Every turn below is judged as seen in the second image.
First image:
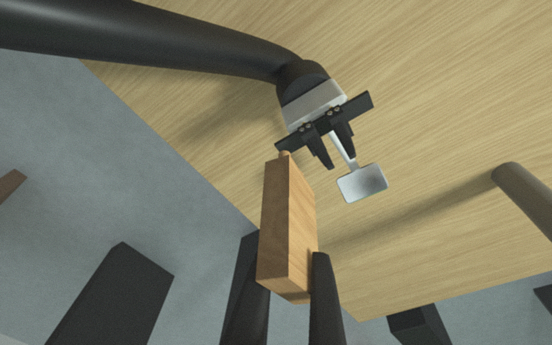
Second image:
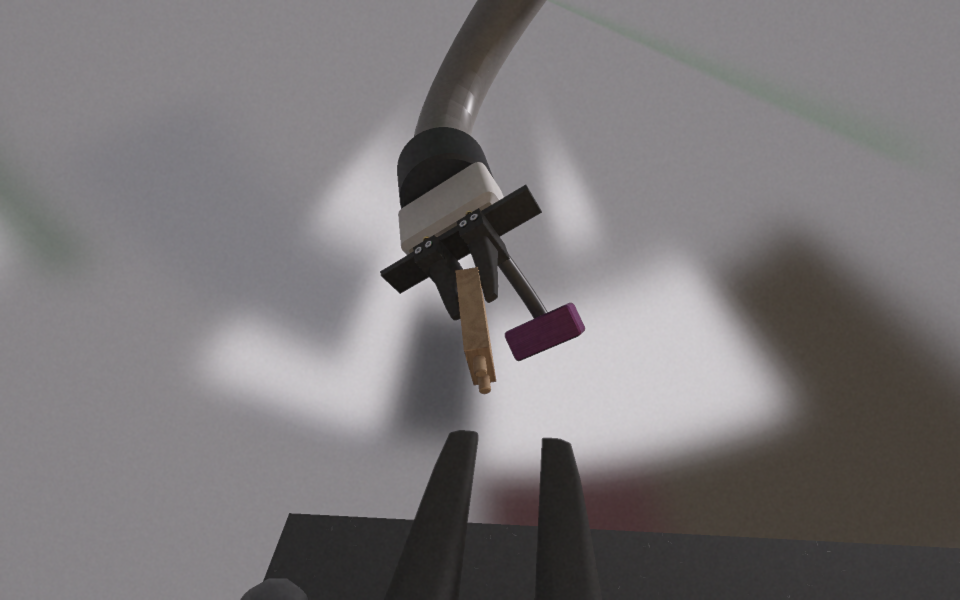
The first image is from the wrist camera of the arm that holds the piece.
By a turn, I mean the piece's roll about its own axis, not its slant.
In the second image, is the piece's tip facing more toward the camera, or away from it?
toward
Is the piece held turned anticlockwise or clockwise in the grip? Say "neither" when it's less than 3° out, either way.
clockwise
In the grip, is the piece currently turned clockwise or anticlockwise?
clockwise
